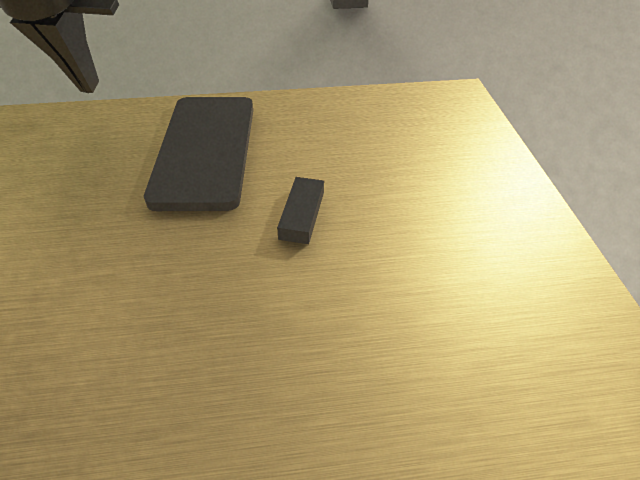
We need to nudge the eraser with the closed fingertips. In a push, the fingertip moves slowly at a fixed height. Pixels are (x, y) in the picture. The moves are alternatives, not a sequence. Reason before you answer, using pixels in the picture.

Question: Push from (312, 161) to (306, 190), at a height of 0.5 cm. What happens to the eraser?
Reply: Center of mass: (302, 208)
The line of the push goes through the center of mass.
That leaves almost no lever to turn it.
Answer: It slides along with almost no turn.

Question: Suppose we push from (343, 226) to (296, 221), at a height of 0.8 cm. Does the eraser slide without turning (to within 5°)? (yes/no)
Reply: Center of mass: (302, 208)
Looking along the push, its line passes 1.5 cm left of the center of mass.
Pushing on the left turns it clockwise.
Answer: no

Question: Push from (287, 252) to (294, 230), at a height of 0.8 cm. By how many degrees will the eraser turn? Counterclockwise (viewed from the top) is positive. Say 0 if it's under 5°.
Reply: Center of mass: (302, 208)
The line of the push goes through the center of mass.
That leaves almost no lever to turn it.
Answer: 0

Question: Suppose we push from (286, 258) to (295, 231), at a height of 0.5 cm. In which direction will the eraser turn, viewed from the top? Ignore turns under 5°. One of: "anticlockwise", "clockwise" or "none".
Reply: Center of mass: (302, 208)
The line of the push goes through the center of mass.
That leaves almost no lever to turn it.
Answer: none

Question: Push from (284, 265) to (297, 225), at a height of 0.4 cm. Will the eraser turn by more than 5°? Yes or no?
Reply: Center of mass: (302, 208)
The line of the push goes through the center of mass.
That leaves almost no lever to turn it.
Answer: No

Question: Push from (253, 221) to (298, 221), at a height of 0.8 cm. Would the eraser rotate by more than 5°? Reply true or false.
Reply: Center of mass: (302, 208)
Looking along the push, its line passes 1.4 cm right of the center of mass.
Pushing on the right turns it counterclockwise.
Answer: true
